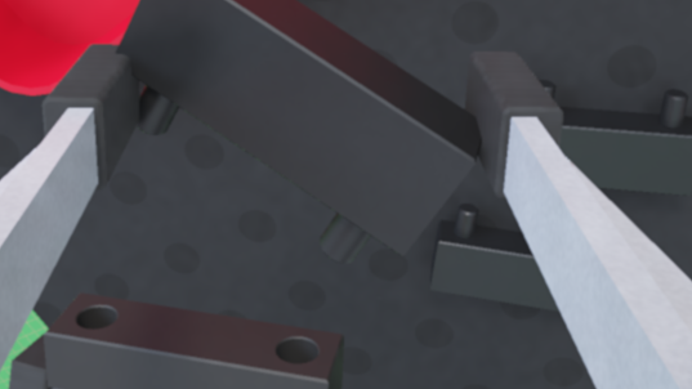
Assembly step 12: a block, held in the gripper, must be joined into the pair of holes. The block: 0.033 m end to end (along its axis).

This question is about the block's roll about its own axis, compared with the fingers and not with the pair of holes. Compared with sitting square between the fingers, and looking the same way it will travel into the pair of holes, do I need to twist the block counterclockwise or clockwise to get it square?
counterclockwise

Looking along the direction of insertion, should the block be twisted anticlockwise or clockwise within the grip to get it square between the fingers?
anticlockwise

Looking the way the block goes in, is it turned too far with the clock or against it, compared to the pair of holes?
With it

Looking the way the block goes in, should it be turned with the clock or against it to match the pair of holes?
Against it

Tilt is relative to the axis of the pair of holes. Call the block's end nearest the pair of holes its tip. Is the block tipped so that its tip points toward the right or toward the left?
Its tip points toward the left.

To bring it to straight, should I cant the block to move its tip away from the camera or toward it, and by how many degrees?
Tip toward the camera, 16°

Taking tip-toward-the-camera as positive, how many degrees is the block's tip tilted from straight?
-16 degrees

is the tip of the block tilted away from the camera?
yes

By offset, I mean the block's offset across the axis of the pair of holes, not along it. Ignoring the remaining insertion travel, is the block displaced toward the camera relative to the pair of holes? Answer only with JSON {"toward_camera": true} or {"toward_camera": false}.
{"toward_camera": true}

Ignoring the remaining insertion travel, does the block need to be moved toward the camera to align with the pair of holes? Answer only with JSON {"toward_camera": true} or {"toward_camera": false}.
{"toward_camera": false}

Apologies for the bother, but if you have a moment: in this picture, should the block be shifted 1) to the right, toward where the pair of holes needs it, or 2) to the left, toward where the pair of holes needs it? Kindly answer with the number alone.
2
